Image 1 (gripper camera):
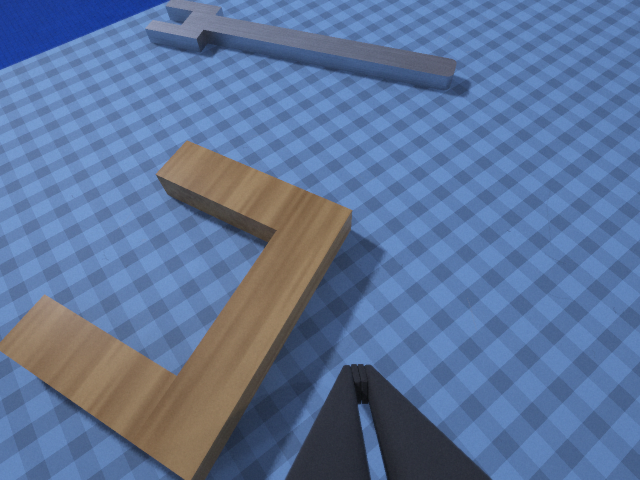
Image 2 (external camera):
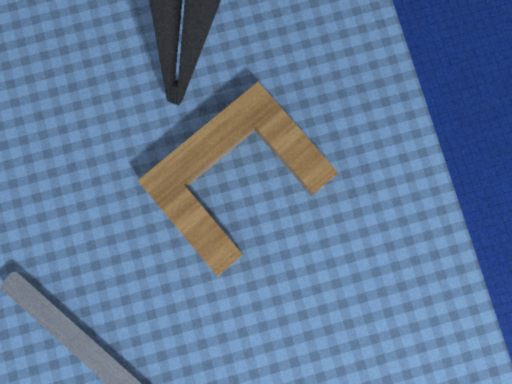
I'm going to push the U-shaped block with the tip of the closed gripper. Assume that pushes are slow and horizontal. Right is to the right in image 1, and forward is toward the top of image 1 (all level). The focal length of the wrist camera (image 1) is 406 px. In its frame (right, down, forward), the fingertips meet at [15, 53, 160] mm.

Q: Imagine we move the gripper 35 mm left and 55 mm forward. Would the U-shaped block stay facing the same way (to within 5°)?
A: No
